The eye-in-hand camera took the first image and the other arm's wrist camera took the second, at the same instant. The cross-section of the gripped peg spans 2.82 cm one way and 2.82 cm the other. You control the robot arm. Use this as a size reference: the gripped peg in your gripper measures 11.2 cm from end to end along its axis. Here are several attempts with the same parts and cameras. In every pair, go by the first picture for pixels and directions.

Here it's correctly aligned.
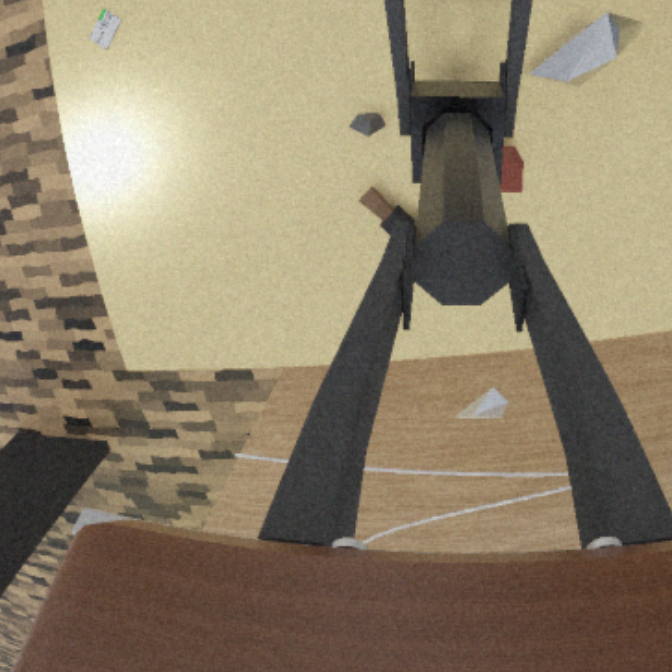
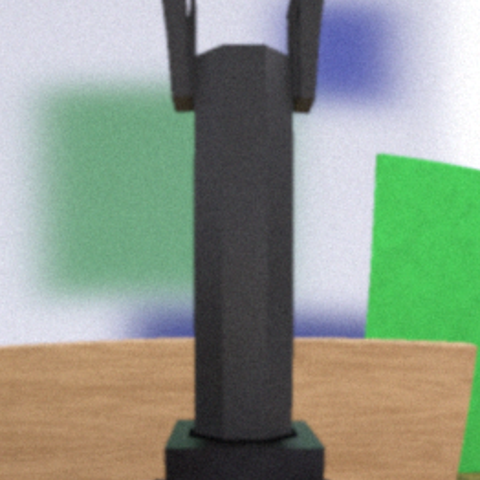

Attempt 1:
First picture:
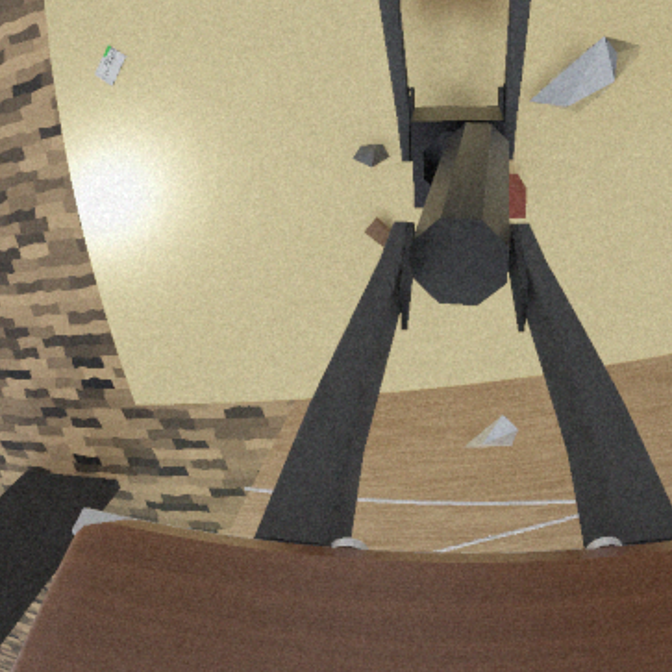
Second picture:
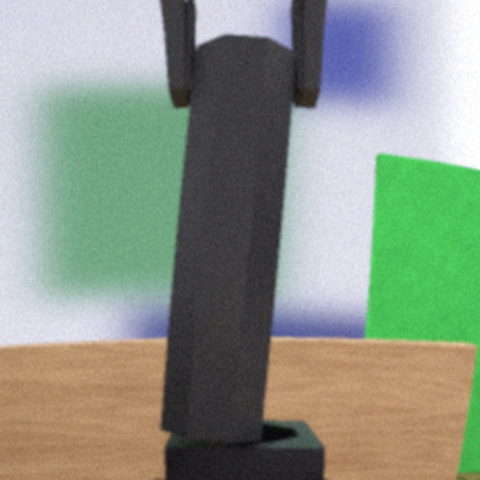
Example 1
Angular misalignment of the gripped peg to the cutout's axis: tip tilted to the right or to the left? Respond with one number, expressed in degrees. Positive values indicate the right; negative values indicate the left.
+5
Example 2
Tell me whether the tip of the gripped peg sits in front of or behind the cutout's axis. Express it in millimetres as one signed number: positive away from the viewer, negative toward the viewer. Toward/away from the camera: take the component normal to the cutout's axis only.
-5.5
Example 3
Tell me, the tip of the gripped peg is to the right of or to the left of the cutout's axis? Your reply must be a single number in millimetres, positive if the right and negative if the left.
+9.7
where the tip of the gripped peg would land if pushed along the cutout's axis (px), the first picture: [477, 151]
